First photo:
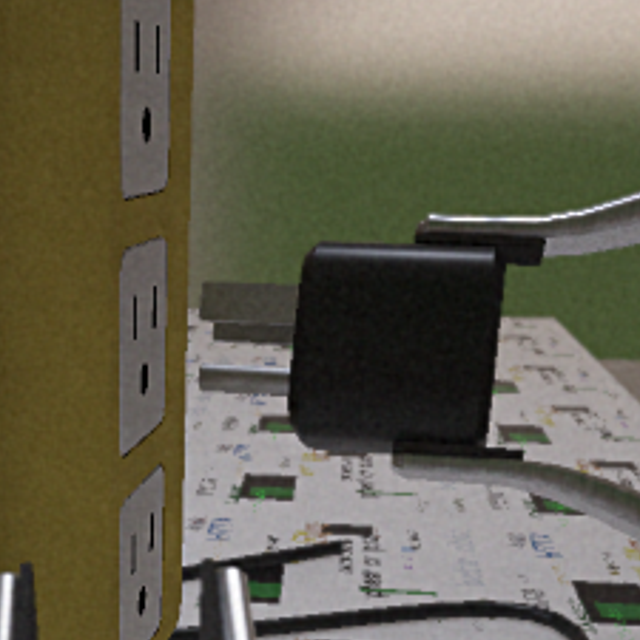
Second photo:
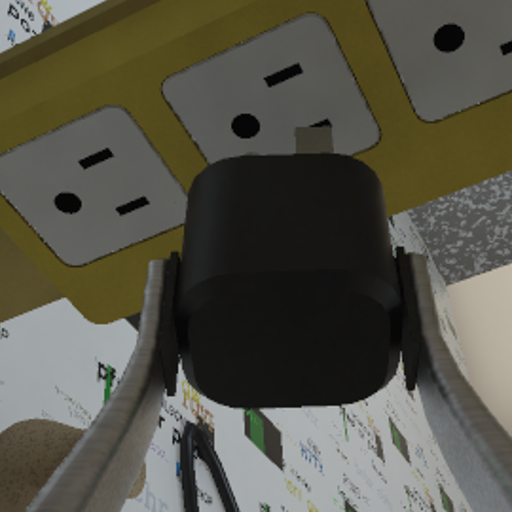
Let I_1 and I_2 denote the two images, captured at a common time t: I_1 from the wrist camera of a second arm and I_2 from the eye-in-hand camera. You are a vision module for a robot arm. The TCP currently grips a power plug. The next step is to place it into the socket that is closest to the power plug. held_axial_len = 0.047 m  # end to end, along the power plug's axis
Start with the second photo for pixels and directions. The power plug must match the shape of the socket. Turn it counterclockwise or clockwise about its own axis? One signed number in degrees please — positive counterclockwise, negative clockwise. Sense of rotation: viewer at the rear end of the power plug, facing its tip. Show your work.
Across its tip, its midline runs from x=239, y=162 to x=330, y=158
Matched to the socket, that would run from x=244, y=177 to x=326, y=143
So it's rolled about 24° clockwise
Final answer: 24
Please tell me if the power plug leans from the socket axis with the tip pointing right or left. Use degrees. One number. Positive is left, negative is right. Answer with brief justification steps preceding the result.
Tip at x=285, y=160
30 mm back along its center line: x=288, y=271
If it were straight, that would be at x=288, y=271
The difference has a component of 0.0 px left
At about 6.47 px/mm, that's 0.0 / 6.47 = 0.0 mm
Its rear end leans asin(0.0 / 30) = 0° that way
Final answer: 0
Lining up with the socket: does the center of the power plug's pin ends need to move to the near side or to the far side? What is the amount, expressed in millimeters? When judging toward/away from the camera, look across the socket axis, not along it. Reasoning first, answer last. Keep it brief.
The second photo: tip at x=285, y=160, socket at x=273, y=114
The first photo: tip at x=204, y=342, socket at x=144, y=343
Let g be the gap along the axis, d the offset away from the second photo's camera, and s the offset to the right in the second photo
s ≈ 1.9 mm
In the second photo it looks 8.2 mm out along the axis: 0.52 g + 0.85 d - 0.01 s = 8.2
In the first photo it looks 10.0 mm out along the axis: 0.97 g + 0.24 d + 0.07 s = 10.0
Solving: g = 9.2 mm, d = 4.1 mm
Final answer: 4.1 mm to the near side
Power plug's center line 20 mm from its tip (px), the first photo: x=324, y=348
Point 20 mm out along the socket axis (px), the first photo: x=264, y=350
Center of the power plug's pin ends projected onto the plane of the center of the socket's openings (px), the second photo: x=284, y=132
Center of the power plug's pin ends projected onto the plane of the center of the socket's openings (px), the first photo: x=151, y=339
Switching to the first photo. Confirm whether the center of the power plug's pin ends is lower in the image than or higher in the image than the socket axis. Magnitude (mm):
0.7 mm higher
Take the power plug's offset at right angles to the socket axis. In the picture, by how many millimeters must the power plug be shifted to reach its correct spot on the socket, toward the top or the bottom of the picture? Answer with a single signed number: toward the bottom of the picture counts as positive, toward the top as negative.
+0.7 mm
